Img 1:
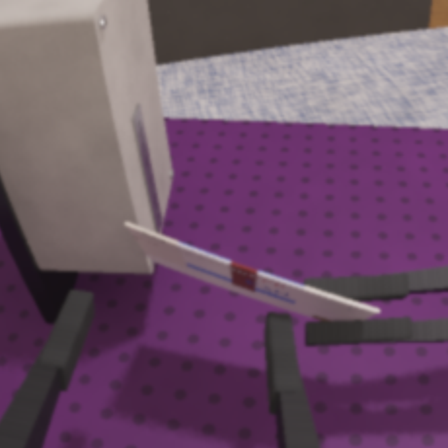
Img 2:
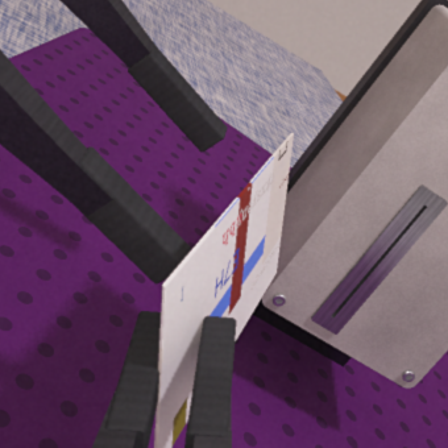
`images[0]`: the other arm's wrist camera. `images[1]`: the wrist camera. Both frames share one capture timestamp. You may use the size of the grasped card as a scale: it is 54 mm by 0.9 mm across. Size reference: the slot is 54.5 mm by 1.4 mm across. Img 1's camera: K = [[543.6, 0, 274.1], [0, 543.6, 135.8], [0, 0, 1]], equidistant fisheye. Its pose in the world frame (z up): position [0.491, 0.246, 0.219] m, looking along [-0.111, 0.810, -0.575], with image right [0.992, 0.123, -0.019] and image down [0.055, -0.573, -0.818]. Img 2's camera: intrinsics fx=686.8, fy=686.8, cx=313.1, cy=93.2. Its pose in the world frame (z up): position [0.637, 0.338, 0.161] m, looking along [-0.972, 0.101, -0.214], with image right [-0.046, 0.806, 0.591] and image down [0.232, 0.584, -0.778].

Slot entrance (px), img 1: (149, 174)
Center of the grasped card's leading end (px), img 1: (139, 243)
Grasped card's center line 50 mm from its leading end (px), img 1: (267, 290)
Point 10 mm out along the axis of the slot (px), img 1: (172, 174)
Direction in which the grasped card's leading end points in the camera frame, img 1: [-0.95, -0.31, 0.09]
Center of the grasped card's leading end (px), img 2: (283, 205)
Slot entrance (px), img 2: (377, 262)
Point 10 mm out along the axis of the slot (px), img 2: (382, 278)
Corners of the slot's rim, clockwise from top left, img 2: (422, 206), (425, 208), (335, 316), (332, 314)
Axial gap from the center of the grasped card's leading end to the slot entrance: 3 mm
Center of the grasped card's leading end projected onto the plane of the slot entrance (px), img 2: (283, 201)
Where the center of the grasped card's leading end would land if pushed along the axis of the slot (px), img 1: (130, 243)
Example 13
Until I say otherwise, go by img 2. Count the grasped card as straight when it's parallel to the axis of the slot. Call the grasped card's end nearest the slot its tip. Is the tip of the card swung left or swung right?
It's swung right.
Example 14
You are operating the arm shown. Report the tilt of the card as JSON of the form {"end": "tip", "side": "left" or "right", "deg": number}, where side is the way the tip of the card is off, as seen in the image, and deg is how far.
{"end": "tip", "side": "right", "deg": 19.9}
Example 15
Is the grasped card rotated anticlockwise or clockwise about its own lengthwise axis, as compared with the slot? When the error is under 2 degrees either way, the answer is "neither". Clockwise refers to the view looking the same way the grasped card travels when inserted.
Anticlockwise
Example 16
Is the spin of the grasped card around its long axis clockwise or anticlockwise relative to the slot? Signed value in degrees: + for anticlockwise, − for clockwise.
28.7
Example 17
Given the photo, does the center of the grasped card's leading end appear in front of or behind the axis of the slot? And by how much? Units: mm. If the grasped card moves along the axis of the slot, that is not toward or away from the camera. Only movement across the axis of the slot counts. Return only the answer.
In front, 30 mm
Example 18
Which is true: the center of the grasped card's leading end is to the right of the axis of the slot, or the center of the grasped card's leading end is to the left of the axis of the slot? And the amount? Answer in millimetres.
Left, 29 mm
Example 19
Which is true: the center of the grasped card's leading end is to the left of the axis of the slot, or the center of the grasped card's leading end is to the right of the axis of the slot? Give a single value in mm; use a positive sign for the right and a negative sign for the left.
-29
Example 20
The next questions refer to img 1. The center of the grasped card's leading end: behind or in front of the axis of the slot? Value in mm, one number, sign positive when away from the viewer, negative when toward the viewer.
-31
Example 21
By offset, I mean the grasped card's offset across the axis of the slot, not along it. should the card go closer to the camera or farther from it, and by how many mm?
farther from the camera, 31 mm
